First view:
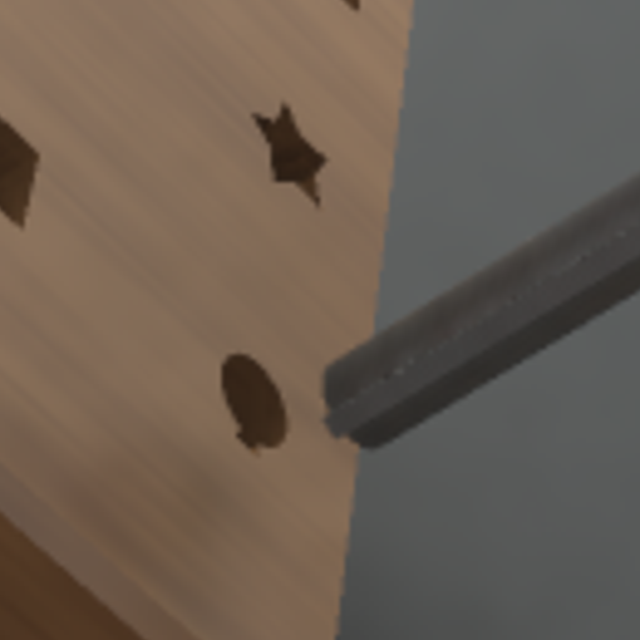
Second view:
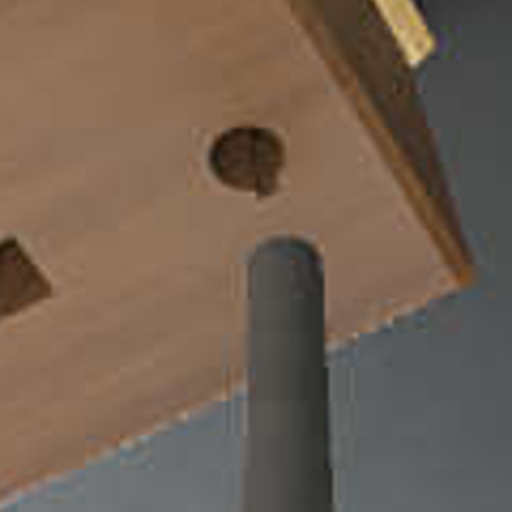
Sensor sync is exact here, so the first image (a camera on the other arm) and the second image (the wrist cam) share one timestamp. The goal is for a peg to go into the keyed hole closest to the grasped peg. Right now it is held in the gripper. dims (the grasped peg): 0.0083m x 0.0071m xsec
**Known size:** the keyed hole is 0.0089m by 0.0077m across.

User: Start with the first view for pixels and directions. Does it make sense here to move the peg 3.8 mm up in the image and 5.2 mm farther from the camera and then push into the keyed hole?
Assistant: Not yet. Tilt the peg's rear end 3 degrees down in the image and 3 degrees farther from the camera, pivoting on its leading end. Turn it 27 degrees counterclockwise, as seen from its rear end. Then make that move, and push it straight in.
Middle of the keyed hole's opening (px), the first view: (254, 400)
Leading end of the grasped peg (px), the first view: (354, 405)
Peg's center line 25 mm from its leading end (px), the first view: (611, 248)
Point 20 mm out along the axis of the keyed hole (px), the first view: (463, 288)
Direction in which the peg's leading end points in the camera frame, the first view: [-0.73, 0.51, 0.46]
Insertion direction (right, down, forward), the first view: [-0.78, 0.47, 0.41]
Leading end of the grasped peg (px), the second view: (285, 265)
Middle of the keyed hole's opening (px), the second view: (247, 158)
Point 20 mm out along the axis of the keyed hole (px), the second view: (255, 280)
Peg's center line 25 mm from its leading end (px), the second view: (286, 472)
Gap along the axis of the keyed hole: 10.3 mm
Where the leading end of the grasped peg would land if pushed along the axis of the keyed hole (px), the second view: (279, 204)
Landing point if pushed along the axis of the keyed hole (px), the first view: (246, 463)
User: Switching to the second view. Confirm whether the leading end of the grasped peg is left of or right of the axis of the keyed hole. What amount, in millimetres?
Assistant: Right, 2.8 mm
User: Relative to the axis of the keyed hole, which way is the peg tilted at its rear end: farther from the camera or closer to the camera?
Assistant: Farther
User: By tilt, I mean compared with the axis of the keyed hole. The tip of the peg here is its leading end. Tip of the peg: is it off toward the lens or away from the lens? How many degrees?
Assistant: Toward the lens, 3°
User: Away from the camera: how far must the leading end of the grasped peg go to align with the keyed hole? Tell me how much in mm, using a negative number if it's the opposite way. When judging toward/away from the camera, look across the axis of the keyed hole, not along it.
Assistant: -5.8
